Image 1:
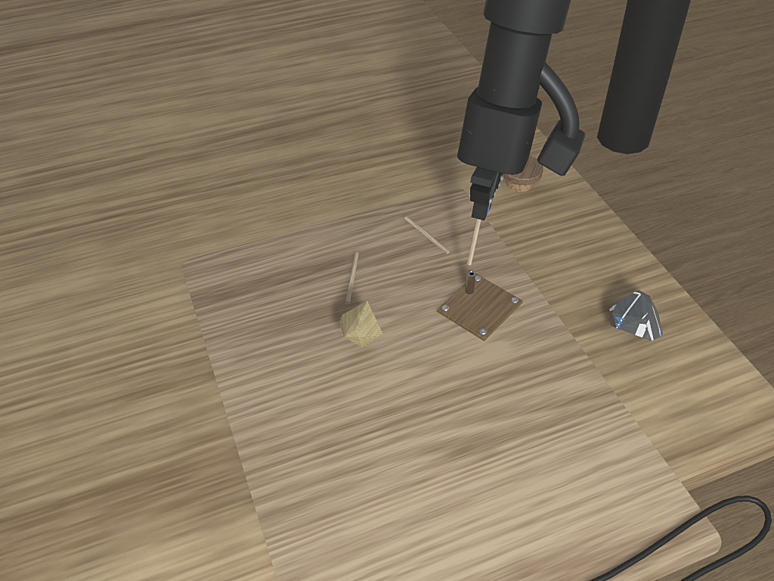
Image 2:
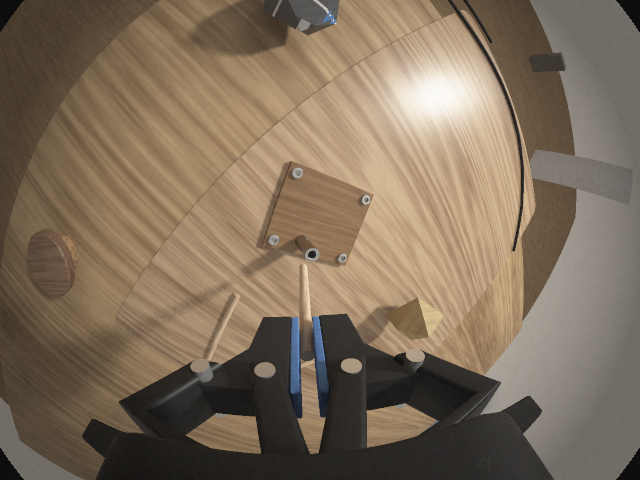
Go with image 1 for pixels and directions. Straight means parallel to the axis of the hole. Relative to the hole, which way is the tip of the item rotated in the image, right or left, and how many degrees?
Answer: Left, 5 degrees
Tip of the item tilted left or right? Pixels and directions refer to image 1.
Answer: Left
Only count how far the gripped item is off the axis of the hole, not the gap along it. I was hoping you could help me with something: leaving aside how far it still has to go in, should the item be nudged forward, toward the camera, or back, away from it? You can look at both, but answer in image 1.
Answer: forward
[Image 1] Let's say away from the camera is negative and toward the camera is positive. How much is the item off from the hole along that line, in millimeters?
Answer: -7.2 mm
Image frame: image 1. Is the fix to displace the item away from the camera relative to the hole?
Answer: No
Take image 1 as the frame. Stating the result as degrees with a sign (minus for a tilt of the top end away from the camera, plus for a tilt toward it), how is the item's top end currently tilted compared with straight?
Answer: -14°
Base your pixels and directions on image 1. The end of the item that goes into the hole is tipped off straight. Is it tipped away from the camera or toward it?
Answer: toward
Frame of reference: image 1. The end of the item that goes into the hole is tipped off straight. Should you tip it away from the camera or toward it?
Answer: away
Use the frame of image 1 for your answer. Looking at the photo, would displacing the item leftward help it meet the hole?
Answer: No
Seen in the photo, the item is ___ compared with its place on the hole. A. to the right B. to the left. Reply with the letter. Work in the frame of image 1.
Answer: B
